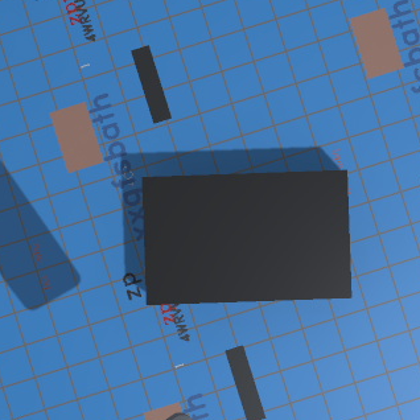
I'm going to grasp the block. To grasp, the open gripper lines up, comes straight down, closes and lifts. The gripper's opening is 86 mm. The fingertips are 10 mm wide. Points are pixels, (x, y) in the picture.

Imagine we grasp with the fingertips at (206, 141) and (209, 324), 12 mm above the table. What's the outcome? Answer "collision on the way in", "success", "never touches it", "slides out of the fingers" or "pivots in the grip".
success
